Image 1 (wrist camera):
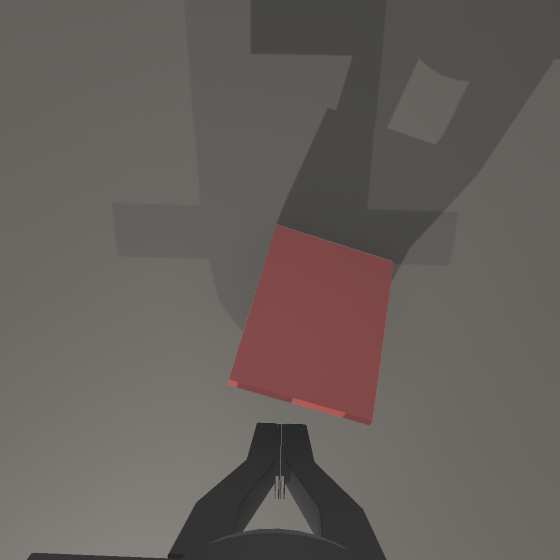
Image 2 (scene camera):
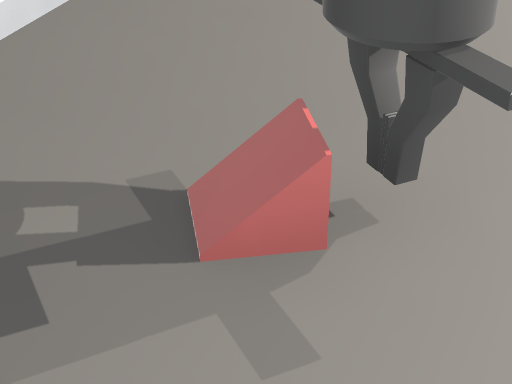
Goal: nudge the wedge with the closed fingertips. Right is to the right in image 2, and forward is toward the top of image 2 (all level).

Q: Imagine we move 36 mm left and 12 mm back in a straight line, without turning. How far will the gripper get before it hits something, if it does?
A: About 23 mm
